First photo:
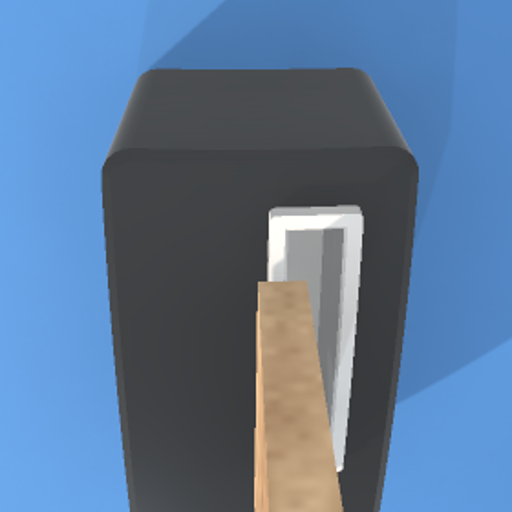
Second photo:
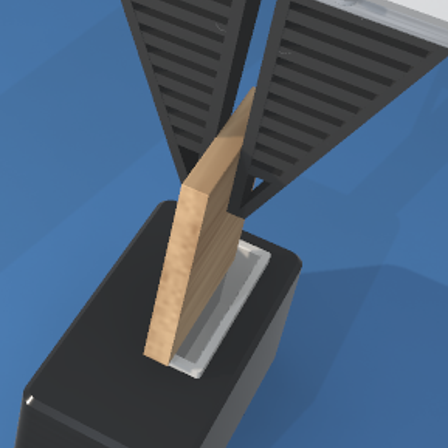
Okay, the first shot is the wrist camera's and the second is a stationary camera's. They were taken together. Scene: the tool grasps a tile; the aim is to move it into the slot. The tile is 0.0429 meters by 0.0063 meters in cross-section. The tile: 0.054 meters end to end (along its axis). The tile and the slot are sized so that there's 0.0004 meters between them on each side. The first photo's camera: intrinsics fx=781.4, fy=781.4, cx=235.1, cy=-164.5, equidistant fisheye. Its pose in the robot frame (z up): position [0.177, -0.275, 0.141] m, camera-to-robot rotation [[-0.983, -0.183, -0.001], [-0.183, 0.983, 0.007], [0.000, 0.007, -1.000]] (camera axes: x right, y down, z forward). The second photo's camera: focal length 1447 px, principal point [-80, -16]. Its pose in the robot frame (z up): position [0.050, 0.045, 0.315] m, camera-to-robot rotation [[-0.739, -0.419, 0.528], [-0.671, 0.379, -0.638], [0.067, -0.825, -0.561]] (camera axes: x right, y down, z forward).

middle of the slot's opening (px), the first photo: [310, 361]
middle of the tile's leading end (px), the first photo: [278, 399]
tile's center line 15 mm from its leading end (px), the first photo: [283, 472]
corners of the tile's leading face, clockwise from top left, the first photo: [257, 280], [306, 279], [295, 493], [254, 494]
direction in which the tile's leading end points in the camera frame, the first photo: [0.00, -0.01, 1.00]
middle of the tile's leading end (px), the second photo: [190, 305]
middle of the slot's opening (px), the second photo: [215, 300]
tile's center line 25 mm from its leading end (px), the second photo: [208, 232]
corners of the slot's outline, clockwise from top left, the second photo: [234, 243], [260, 255], [195, 362], [167, 349]
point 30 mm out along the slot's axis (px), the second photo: [238, 212]
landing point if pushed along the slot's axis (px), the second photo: [189, 308]
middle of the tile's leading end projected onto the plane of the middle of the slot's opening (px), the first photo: [278, 395]

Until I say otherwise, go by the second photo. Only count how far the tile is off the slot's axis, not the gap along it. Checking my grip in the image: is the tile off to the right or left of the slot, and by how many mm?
Left, 5.6 mm

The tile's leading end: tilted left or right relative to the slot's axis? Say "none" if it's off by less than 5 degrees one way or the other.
none

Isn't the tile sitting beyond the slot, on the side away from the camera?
No

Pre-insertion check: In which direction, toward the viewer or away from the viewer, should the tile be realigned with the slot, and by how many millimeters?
Away from the viewer, 5.4 mm

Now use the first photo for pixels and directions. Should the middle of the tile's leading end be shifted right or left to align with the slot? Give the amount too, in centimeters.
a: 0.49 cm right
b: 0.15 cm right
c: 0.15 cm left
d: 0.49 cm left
a

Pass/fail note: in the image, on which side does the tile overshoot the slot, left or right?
Left
